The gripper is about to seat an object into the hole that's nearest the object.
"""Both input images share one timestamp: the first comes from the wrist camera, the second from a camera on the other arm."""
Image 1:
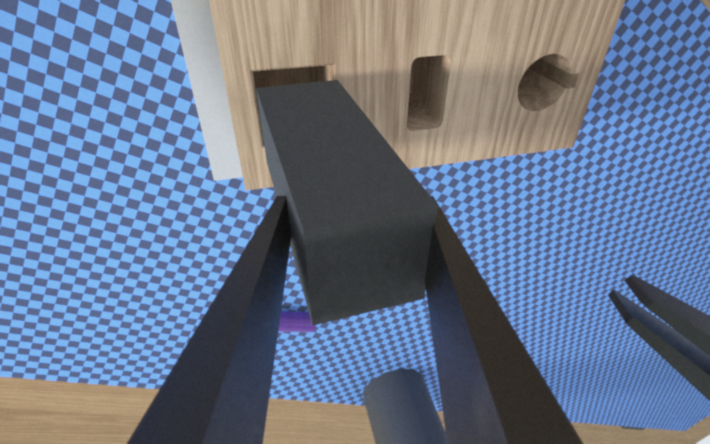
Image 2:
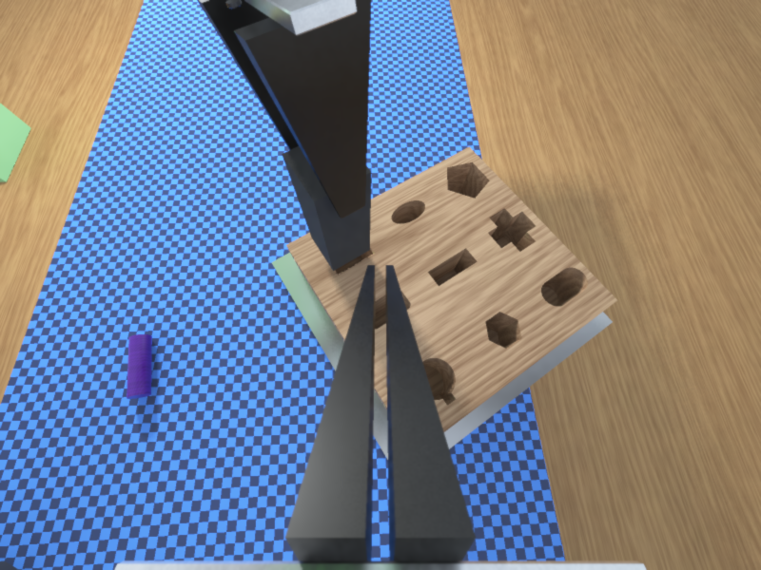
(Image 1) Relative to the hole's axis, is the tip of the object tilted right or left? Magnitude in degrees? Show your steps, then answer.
Tip at (300, 122)
50 mm back along its center line: (325, 172)
If it were straight, that would be at (318, 173)
The difference has a component of 6.2 px right
At about 2.5 px/mm, that's 6.2 / 2.5 = 2.5 mm
Its back end leans asin(2.5 / 50) = 3° that way, so its tip points left
Final answer: left, 3 deg

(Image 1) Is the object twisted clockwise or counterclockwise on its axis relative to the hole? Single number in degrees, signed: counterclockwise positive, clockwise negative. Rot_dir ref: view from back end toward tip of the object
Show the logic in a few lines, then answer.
Across its tip, its midline runs from (261, 127) to (338, 117)
Matched to the hole, that would run from (261, 127) to (338, 117)
So it's rolled about 0°
Final answer: 0
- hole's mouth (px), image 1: (297, 107)
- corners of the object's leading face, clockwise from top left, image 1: (255, 88), (337, 79), (339, 151), (266, 162)
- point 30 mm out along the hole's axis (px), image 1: (306, 132)
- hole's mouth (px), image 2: (344, 247)
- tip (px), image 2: (340, 243)
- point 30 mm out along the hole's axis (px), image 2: (341, 231)
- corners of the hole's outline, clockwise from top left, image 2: (316, 242), (351, 223), (373, 253), (337, 273)
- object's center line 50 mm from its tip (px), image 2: (335, 214)
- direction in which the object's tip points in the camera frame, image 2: [-0.04, 0.32, 0.95]
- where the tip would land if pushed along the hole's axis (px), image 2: (341, 249)
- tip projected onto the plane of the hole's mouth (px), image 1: (297, 113)
